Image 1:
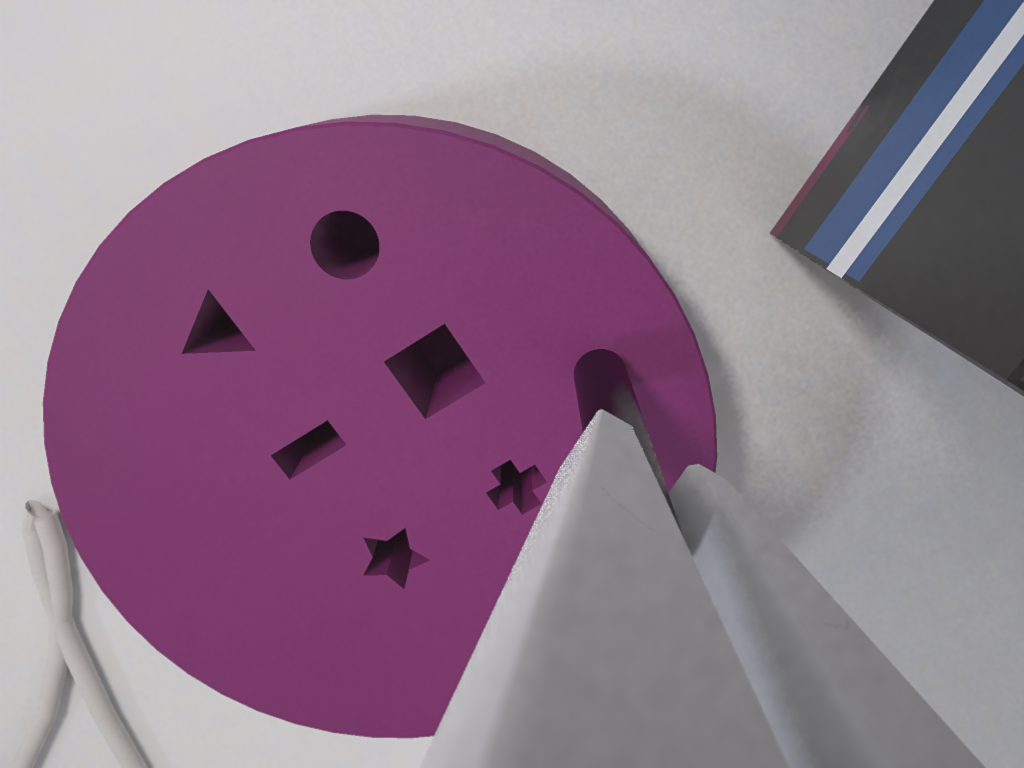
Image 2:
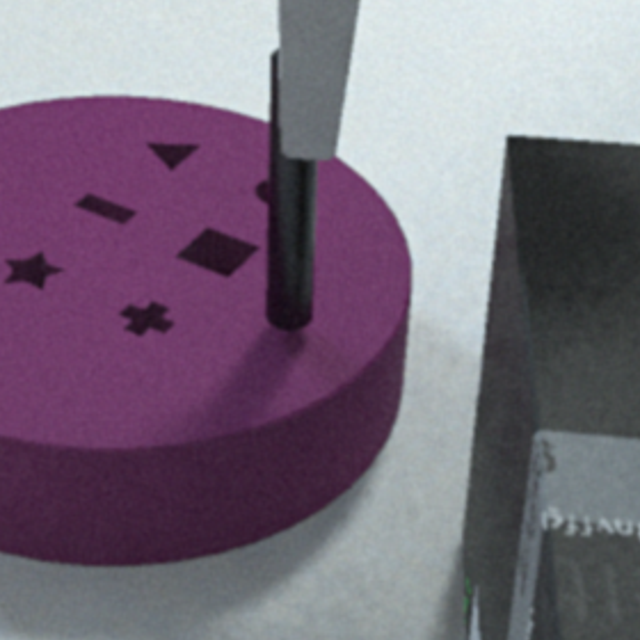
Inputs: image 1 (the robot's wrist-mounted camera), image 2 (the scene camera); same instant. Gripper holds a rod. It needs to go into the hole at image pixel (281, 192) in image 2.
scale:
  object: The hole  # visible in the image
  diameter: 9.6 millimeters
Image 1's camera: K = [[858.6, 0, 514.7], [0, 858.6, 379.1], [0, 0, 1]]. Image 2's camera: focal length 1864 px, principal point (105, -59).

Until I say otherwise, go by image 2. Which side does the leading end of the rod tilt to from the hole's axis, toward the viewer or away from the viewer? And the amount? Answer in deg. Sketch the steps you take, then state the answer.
If it were straight, the rod would be seen about 53° from end-on
It's seen about 52° from end-on
Its rear end leans 53 - 52 = 1° toward the viewer, so its leading end points away from the viewer
Final answer: away, 1°
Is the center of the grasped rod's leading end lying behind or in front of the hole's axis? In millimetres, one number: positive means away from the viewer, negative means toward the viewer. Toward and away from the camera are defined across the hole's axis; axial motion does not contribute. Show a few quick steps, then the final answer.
Image 2: leading end at (288, 321), hole at (281, 192)
Image 1: leading end at (599, 371), hole at (344, 245)
Let g be the gap along the axis, d the offset away from image 2's camera, and s the offset to the right in image 2
s ≈ 2.3 mm
In image 2 it looks -20.3 mm out along the axis: 0.83 g + 0.55 d = -20.3
In image 1 it looks 37.2 mm across the axis (down is positive): -0.95 d - 0.3 s = 37.2
Solving: g = 2.0 mm, d = -39.9 mm
Final answer: -39.9
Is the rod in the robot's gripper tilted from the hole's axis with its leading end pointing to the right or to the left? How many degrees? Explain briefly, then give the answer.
Leading end at (288, 321)
20 mm back along its center line: (291, 216)
If it were straight, that would be at (294, 216)
The difference has a component of 3.0 px to the left
At about 6.52 px/mm, that's 3.0 / 6.52 = 0.5 mm
Its rear end leans asin(0.5 / 20) = 1° that way, so its leading end points to the right
Final answer: right, 1°
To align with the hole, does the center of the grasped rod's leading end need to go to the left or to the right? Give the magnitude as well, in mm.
left, 2.3 mm
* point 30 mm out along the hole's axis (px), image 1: (291, 298)
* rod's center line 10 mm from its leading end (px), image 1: (606, 397)
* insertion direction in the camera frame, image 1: [0.00, -0.33, 0.94]
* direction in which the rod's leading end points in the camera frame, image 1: [0.01, -0.36, 0.93]
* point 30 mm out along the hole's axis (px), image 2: (288, 45)
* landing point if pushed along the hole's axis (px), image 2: (288, 331)
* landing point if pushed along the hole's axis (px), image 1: (598, 367)
